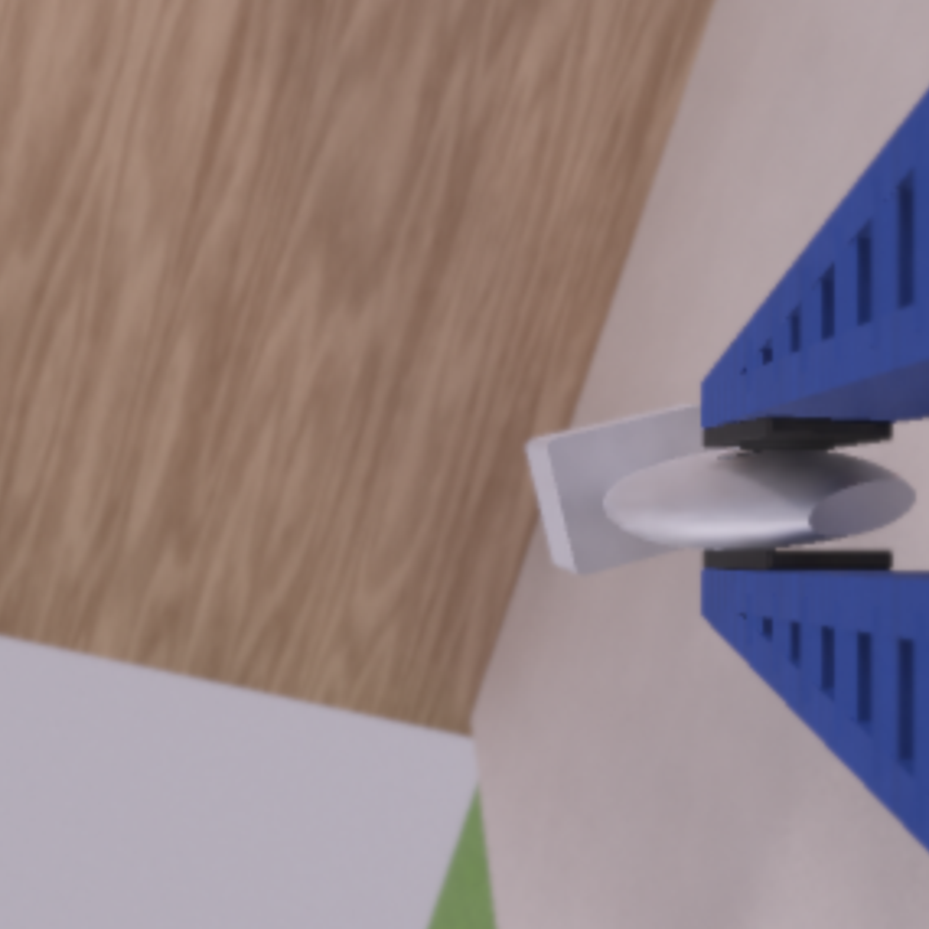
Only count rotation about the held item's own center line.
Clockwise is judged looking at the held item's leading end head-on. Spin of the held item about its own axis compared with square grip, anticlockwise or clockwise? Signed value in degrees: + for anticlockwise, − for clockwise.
-15
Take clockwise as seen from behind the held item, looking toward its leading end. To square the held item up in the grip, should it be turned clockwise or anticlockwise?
Clockwise
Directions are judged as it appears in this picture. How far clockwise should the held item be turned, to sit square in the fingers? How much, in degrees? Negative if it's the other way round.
15
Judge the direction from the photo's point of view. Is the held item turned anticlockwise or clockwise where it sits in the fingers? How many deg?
Anticlockwise, 15°
